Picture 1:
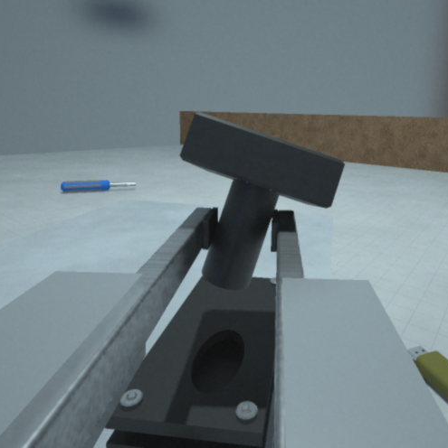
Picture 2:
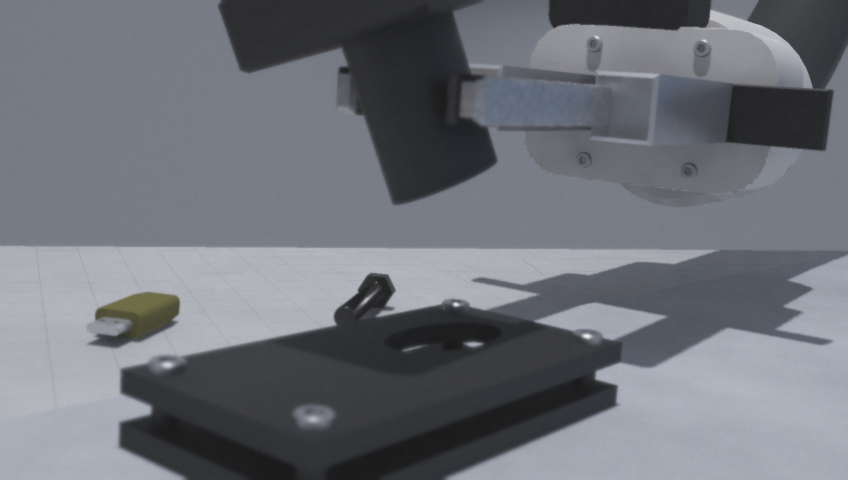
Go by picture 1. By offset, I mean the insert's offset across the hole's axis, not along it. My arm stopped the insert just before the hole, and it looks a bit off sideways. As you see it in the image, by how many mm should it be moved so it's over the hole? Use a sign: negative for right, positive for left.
+2.5 mm
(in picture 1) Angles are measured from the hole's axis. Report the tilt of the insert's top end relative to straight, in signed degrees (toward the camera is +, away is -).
-11°
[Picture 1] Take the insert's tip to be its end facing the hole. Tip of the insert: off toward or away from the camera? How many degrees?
Toward, 11°
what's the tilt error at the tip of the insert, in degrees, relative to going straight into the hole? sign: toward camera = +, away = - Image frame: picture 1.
+11°
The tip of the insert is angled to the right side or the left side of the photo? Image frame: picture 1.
It is angled to the left side.
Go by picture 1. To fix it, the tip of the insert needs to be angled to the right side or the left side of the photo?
It needs to be angled to the right side.
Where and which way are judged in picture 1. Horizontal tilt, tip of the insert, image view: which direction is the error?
Left
